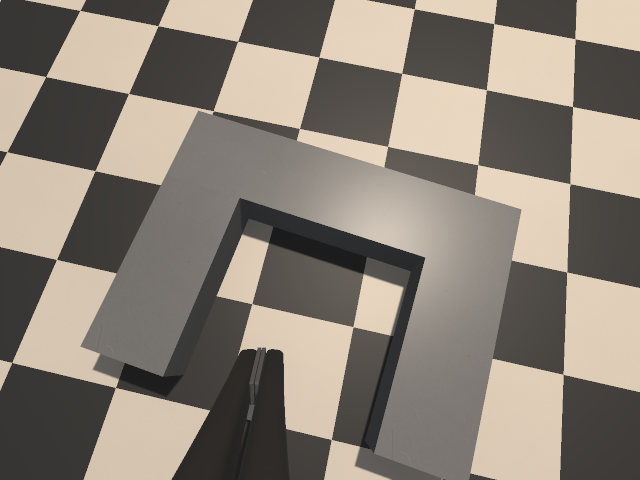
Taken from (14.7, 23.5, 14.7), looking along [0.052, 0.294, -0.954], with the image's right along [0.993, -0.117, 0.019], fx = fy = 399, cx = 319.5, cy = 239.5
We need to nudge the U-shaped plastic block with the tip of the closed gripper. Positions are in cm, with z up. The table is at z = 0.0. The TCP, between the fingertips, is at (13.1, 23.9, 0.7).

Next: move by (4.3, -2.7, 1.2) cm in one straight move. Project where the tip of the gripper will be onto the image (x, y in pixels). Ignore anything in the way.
(411, 431)

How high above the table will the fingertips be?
1.8 cm

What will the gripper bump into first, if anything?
The U-shaped plastic block

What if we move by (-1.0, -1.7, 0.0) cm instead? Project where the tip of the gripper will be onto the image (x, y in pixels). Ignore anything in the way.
(236, 415)

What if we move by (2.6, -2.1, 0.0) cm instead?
(348, 415)
